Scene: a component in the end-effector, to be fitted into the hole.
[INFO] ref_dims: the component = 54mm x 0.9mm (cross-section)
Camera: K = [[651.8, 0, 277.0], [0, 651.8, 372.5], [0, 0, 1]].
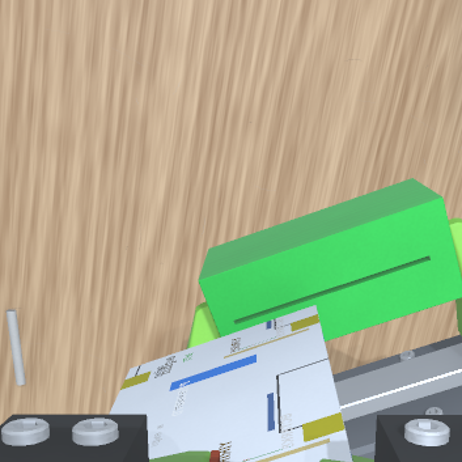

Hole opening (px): (330, 290)
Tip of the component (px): (221, 338)
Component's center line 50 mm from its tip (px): (207, 426)
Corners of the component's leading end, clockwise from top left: (135, 366), (310, 306), (311, 309), (136, 369)
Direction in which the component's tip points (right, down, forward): [-0.02, -0.41, 0.91]
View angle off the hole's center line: 17.7 degrees
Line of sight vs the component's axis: 21.2 degrees
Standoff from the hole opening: 0.5 mm
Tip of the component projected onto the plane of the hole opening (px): (222, 337)

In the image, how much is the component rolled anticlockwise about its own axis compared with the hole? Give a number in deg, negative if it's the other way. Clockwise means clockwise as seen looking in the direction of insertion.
0.7

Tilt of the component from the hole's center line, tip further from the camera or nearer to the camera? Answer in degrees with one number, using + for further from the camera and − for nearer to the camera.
0.0

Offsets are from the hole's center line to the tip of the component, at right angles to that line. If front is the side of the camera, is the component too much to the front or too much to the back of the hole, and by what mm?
Too much to the back, 11.7 mm.

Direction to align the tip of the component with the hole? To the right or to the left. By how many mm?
Right, 29.8 mm
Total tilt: 0.0 degrees
